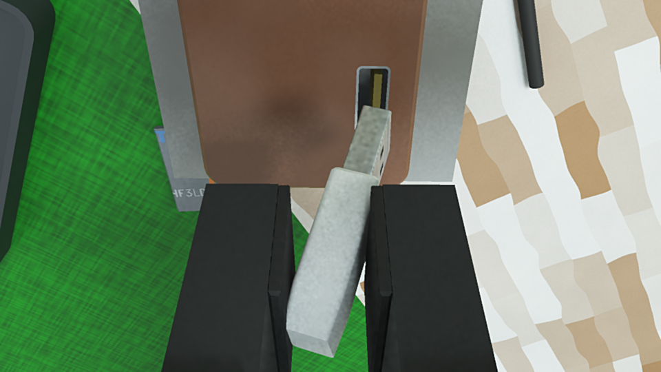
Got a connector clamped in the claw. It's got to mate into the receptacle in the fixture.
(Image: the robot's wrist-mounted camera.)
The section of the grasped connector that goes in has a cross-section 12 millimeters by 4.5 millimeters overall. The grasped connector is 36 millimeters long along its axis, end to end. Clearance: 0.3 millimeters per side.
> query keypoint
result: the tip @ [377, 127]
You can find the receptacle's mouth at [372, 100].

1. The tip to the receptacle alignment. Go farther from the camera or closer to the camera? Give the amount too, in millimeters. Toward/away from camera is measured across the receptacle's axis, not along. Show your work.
Tip at [377, 127], receptacle at [372, 100]
Gap along the axis ≈ 10.3 mm
Pushed straight in, it lands at [374, 97]
Its miss has a component of 2.8 px closer to the camera
Scale that way ≈ 4.99 px/mm
Offset = 2.8 / 4.99 = 0.6 mm
Answer: farther, 0.6 mm
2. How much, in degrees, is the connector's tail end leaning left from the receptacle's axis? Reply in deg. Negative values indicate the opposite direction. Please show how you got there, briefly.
Tip at [377, 127]
30 mm back along its center line: [321, 303]
If it were straight, that would be at [389, 258]
The difference has a component of 76.9 px left
At about 7.69 px/mm, that's 76.9 / 7.69 = 10.0 mm
Its tail end leans asin(10.0 / 30) = 19° that way, so its tip points right
Answer: 19
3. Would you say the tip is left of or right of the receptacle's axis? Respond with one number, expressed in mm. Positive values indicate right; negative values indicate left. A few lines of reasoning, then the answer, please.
Tip at [377, 127], receptacle at [372, 100]
Gap along the axis ≈ 10.3 mm
Pushed straight in, it lands at [374, 97]
Its miss has a component of 2.7 px right
Scale that way ≈ 5.64 px/mm
Offset = 2.7 / 5.64 = 0.5 mm
Answer: 0.5
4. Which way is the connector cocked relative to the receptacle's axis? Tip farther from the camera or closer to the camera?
closer
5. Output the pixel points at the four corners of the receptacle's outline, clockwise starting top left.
[359, 68], [388, 68], [383, 131], [356, 130]
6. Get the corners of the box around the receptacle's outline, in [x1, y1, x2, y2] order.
[356, 68, 388, 131]
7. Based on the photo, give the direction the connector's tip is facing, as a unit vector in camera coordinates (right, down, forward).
[0.30, -0.86, 0.41]
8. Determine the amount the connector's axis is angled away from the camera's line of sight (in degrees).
59°
